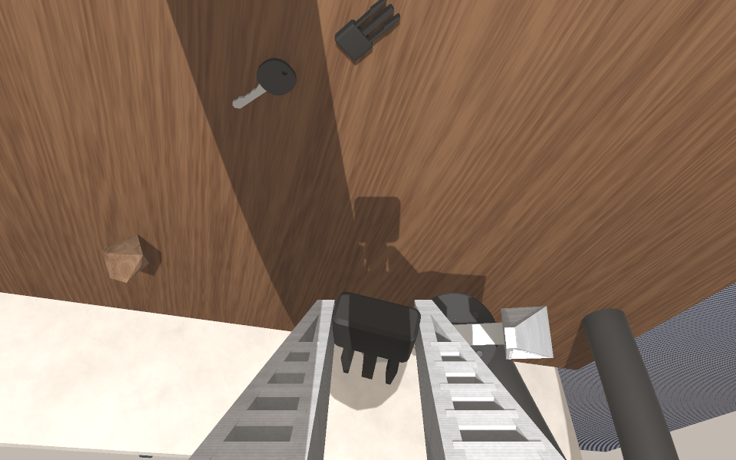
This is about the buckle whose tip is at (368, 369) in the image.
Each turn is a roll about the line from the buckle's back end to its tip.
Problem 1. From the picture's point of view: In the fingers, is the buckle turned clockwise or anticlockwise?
Clockwise
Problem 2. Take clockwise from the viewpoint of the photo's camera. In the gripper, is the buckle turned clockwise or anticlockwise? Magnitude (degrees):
14 deg clockwise
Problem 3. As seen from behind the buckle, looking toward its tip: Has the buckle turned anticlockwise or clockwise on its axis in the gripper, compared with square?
Clockwise
